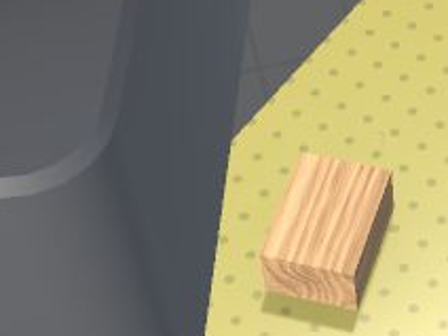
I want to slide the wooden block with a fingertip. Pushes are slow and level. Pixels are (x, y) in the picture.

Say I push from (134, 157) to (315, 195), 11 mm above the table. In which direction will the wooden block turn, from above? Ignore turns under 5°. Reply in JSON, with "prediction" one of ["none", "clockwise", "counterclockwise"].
{"prediction": "clockwise"}
